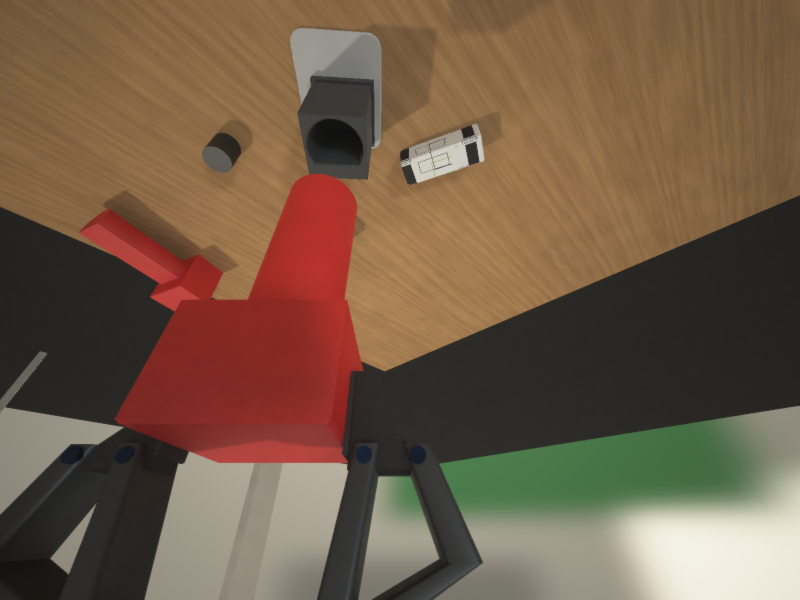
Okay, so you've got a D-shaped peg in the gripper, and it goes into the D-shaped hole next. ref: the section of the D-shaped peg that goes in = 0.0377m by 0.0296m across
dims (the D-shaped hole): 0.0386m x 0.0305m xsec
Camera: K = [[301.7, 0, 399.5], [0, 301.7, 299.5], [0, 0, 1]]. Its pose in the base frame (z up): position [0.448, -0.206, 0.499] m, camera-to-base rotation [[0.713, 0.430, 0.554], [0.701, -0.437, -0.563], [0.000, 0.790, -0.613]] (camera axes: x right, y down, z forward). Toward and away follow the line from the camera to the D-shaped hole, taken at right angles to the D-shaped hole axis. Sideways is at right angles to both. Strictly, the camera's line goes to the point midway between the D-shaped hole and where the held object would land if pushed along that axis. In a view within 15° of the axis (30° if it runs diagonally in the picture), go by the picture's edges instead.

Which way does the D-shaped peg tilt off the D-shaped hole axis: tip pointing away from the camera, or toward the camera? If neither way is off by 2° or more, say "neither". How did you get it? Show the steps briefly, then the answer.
If it were straight, the D-shaped peg would be seen about 37° from end-on
It's seen about 37° from end-on
Its back end leans 37 - 37 = 0°
Answer: neither

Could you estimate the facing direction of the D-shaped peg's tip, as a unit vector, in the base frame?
[0.00, 0.00, -1.00]

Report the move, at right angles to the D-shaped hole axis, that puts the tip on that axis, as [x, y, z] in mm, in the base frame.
[-1.6, -1.0, 0.0]

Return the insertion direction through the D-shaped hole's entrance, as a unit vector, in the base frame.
[0.00, 0.00, -1.00]

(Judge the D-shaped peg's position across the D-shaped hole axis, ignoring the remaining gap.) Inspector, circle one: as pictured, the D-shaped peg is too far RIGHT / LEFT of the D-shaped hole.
Right

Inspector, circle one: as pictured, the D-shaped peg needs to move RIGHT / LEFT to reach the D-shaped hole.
Left

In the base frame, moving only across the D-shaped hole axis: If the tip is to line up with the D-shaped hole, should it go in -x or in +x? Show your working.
Move right ≈ -1.8 mm, along [0.93, 0.36, 0.00]
Move away from the camera ≈ 0.4 mm, along [0.36, -0.93, 0.00]
x: -1.8 × 0.93 + 0.4 × 0.36 = -1.5 mm
Answer: -x

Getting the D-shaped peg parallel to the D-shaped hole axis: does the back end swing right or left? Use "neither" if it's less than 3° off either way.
neither

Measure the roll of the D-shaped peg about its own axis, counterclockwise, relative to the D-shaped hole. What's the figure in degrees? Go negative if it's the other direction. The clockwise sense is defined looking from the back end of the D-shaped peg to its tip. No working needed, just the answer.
3

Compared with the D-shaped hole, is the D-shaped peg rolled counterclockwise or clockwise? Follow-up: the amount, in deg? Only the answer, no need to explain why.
Counterclockwise, 3°

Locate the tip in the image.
(323, 205)

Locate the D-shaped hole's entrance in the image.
(335, 149)

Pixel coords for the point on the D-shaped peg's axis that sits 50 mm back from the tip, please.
(307, 269)

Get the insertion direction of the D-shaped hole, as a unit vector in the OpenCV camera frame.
[0.00, -0.79, 0.61]

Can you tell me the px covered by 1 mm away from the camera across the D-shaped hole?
1.4

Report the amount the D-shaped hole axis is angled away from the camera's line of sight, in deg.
28°

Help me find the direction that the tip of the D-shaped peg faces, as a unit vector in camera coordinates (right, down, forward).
[0.00, -0.79, 0.61]

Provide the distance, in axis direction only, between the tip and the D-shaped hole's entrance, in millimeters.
64.4 mm

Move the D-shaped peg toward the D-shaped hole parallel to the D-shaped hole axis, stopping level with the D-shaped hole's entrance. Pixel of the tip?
(338, 150)

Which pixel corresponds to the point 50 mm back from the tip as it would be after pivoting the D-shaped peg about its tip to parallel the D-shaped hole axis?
(307, 269)
